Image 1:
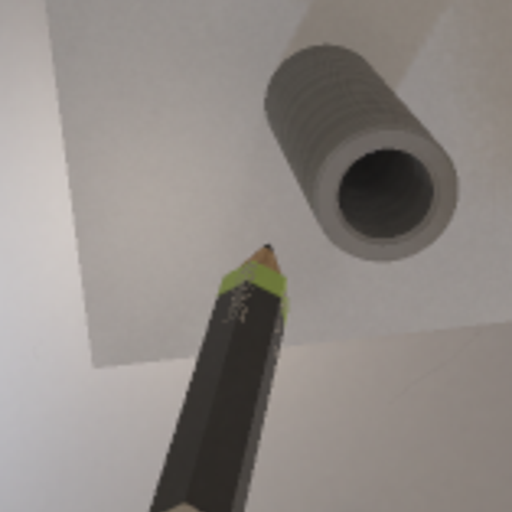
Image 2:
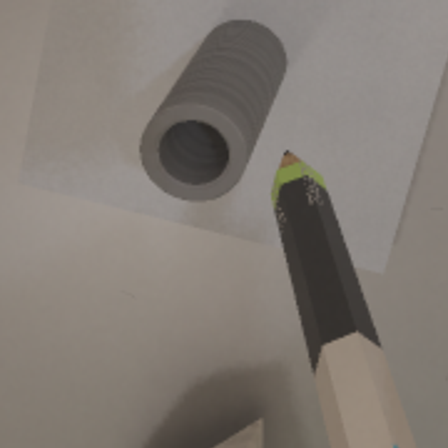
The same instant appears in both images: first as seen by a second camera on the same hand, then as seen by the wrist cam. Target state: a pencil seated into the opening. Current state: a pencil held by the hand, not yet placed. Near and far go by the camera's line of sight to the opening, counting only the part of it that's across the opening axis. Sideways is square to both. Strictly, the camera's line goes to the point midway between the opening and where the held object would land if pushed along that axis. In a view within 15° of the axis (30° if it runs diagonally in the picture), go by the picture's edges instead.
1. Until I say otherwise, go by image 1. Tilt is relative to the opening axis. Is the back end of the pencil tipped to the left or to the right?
left
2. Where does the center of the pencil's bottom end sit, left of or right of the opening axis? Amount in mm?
left, 13.1 mm
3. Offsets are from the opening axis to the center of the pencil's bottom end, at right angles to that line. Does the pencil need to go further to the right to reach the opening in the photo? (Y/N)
Y
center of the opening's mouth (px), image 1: (386, 195)
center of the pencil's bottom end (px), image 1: (268, 246)
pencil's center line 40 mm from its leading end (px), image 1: (205, 481)
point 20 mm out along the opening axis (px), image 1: (437, 271)
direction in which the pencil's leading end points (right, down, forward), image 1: [0.26, -0.37, 0.89]
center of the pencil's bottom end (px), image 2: (287, 152)
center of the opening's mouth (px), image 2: (192, 154)
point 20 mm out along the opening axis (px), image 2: (152, 229)
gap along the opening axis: 0.2 mm
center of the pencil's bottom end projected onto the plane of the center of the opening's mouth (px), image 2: (287, 152)
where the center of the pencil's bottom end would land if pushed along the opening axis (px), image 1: (267, 245)
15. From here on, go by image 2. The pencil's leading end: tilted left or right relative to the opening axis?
left
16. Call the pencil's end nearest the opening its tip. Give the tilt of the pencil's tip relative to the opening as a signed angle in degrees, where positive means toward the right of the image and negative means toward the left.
-15°
